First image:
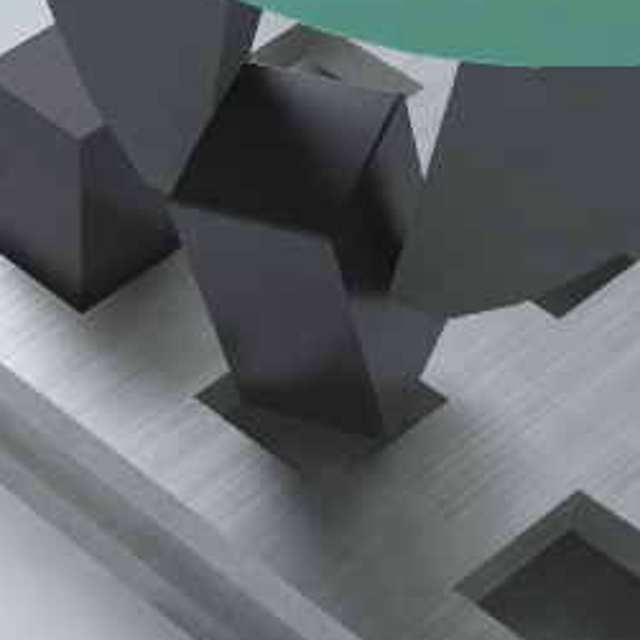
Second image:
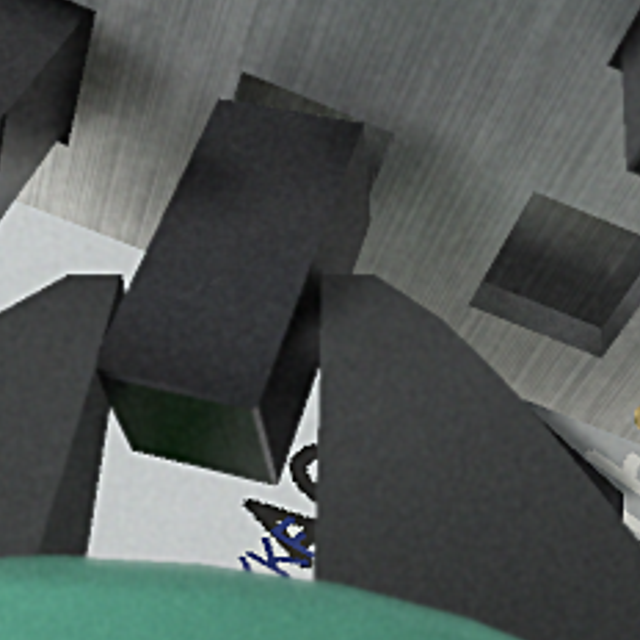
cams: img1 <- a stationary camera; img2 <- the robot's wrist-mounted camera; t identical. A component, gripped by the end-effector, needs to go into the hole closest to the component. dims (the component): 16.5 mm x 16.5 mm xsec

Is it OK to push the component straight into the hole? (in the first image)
Not yet. Swing the component's back end 12 deg to the right and 14 deg away from the viewer, pivoting on its tip. Roll it 19 deg clockwise, as seen from its back end. Move the component 2.3 mm to the left and 2.6 mm toward the viewer. Then push it straight in.
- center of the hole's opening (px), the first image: (321, 398)
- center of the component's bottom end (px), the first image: (347, 358)
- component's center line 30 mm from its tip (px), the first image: (295, 184)
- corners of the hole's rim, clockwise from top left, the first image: (193, 396), (318, 309), (449, 400), (323, 493)
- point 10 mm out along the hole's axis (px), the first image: (327, 327)
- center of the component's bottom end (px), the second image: (298, 160)
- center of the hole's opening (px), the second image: (294, 168)
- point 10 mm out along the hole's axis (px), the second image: (276, 215)
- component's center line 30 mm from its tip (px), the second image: (208, 381)
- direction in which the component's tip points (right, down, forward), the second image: [0.28, -0.82, 0.50]
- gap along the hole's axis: 3.4 mm
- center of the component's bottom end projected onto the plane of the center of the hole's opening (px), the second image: (304, 145)
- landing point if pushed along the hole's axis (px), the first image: (345, 382)

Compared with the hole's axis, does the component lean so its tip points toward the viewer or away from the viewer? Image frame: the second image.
toward

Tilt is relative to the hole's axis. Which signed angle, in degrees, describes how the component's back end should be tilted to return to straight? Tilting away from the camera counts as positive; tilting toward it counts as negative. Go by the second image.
-18°
